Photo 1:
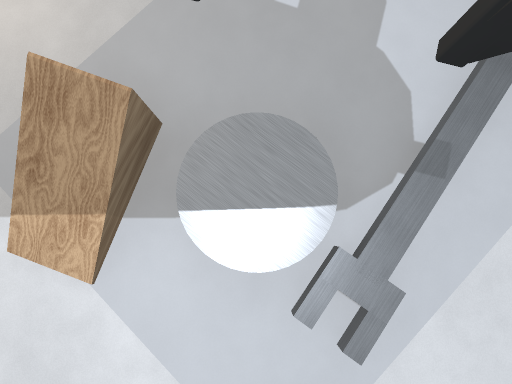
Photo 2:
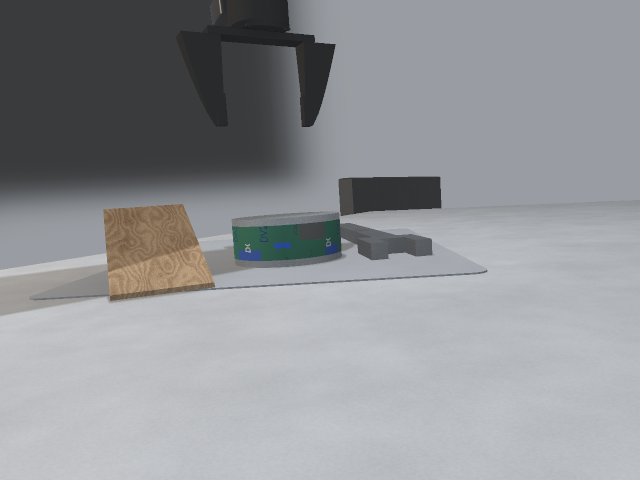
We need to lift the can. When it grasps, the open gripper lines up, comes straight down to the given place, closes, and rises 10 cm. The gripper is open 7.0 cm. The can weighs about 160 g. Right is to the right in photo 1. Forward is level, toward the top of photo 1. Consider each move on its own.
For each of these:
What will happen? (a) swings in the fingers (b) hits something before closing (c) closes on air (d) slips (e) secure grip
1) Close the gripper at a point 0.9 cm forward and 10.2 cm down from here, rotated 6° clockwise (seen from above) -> c
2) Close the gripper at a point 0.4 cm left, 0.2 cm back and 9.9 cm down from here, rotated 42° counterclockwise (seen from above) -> b
